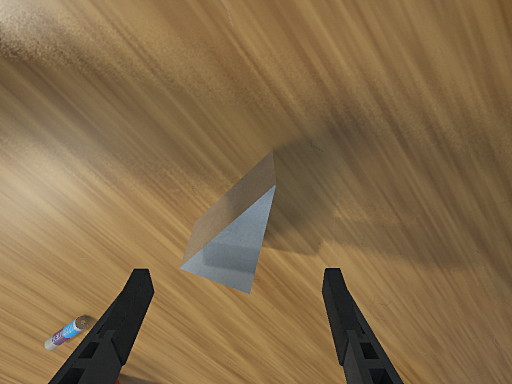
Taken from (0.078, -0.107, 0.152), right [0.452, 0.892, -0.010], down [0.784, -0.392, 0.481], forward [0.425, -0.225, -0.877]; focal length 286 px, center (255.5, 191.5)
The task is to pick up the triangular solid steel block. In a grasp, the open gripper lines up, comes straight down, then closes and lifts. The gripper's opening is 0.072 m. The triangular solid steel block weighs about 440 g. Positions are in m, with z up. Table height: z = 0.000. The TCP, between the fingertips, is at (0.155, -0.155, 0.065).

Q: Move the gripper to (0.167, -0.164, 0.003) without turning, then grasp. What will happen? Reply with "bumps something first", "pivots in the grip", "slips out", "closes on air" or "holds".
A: holds

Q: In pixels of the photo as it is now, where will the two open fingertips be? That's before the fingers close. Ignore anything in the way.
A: (184, 224) and (298, 224)

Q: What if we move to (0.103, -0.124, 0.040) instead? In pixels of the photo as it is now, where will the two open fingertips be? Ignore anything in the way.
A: (156, 123) and (338, 121)

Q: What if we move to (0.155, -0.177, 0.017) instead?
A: (148, 231) and (271, 231)

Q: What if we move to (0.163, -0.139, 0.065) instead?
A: (194, 280) and (366, 279)

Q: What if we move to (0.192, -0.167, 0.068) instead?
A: (177, 343) and (328, 344)

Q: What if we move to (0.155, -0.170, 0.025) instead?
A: (154, 235) and (284, 234)

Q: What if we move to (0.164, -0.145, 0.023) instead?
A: (201, 228) and (331, 227)
